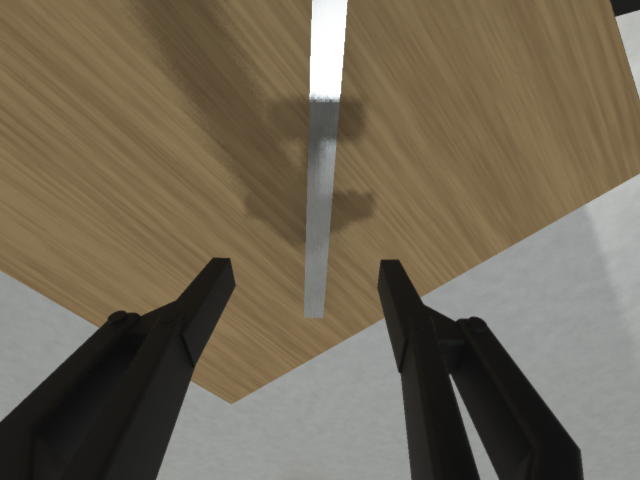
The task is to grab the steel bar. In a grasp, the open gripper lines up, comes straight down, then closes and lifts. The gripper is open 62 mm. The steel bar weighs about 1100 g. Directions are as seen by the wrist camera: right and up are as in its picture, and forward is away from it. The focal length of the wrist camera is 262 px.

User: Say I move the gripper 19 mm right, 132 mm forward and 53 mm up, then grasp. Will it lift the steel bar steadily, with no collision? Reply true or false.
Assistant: true

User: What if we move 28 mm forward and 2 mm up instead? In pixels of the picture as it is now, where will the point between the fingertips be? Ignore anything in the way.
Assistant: [308, 262]

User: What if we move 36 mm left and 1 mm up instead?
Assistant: [221, 271]

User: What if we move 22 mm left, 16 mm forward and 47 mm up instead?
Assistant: [261, 172]

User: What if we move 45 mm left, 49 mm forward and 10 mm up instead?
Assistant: [236, 247]
